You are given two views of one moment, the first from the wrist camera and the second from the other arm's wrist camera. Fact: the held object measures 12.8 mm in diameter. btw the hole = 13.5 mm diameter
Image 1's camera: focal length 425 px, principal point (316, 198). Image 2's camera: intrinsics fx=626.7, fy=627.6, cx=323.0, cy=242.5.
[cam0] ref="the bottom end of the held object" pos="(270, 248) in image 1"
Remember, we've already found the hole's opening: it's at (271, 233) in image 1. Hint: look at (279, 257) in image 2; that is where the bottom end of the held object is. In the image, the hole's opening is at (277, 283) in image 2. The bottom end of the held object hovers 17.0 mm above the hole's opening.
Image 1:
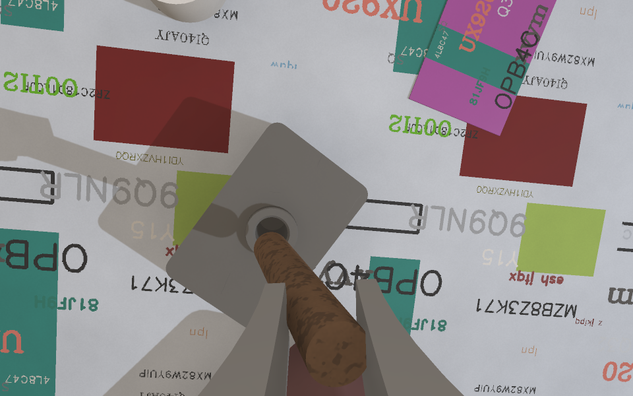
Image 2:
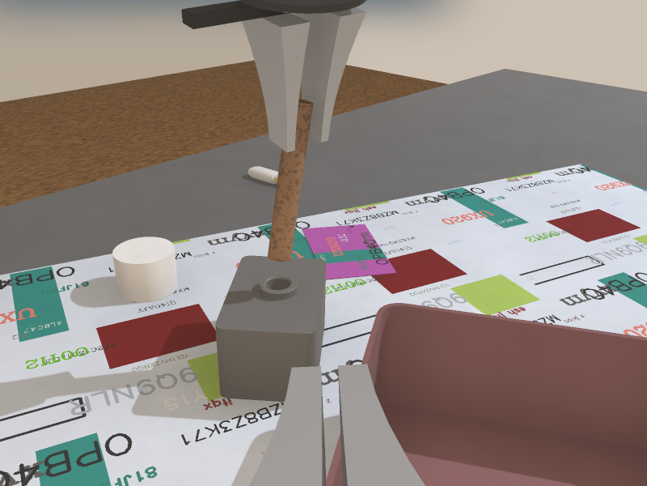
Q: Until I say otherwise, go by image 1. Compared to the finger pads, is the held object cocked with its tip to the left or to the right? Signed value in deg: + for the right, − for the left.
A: -14
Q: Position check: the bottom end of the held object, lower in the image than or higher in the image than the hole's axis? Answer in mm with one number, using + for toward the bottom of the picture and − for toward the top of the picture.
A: 2.0
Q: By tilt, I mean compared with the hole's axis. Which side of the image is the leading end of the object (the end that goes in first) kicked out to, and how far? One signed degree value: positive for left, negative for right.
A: 10°
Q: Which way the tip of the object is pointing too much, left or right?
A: It points too much to the left.
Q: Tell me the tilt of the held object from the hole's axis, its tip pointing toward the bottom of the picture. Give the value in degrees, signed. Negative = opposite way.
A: 1
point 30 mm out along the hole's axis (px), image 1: (270, 252)
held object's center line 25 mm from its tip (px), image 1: (282, 267)
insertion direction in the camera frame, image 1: [-0.09, -0.14, 0.99]
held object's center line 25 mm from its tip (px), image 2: (285, 213)
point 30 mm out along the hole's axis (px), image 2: (277, 234)
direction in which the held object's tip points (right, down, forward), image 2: [-0.15, 0.93, 0.35]
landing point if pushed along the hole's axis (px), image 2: (279, 284)
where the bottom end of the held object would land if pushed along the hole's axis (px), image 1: (271, 238)
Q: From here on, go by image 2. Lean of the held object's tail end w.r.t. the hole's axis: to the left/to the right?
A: right
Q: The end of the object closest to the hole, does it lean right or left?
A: It leans left.
